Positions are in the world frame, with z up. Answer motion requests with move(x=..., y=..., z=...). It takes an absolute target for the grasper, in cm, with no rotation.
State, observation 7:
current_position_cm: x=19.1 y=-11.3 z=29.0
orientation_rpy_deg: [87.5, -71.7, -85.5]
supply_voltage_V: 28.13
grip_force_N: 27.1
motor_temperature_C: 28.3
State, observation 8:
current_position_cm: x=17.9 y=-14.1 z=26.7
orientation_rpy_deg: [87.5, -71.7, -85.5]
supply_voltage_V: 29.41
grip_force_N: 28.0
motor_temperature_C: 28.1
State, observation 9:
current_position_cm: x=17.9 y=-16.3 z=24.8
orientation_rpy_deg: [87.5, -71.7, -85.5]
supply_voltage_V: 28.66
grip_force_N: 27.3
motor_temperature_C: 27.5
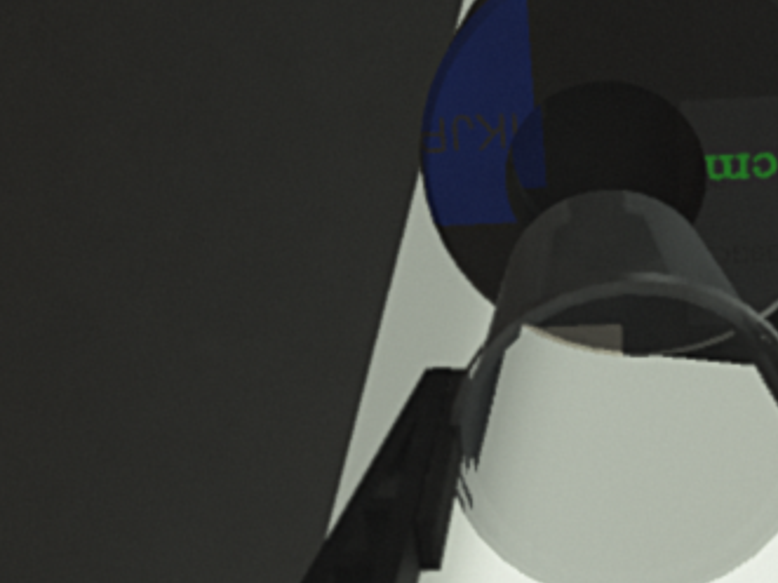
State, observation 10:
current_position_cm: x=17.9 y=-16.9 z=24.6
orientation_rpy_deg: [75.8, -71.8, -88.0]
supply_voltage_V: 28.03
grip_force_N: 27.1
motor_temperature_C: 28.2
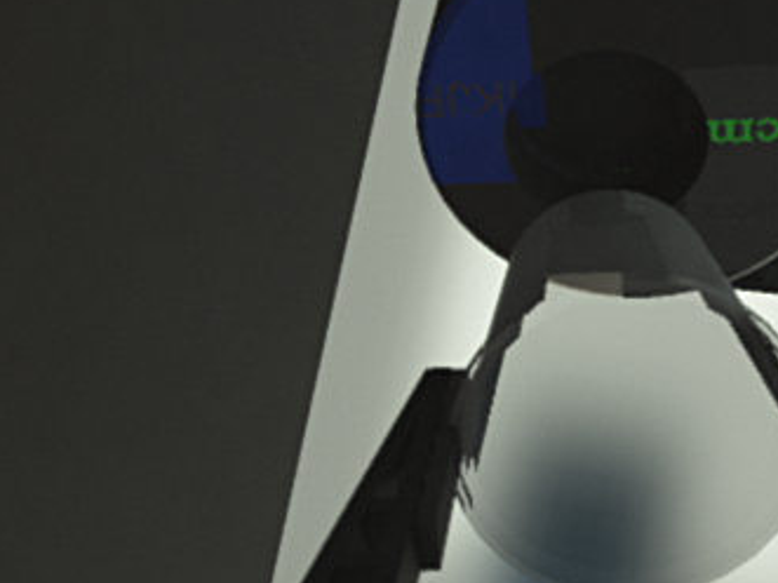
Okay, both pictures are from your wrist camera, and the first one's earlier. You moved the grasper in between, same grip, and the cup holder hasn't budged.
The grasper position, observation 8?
x=17.9 y=-14.1 z=26.7
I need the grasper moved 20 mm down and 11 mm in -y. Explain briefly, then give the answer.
Now at x=17.9 y=-16.9 z=24.6
Move by x=0.0 y=-1.1 z=-2.0
x: 17.9 + 0.0 = 17.9
y: -16.9 - 1.1 = -18.0
z: 24.6 - 2.0 = 22.6
So: move(x=17.9, y=-18.0, z=22.6)
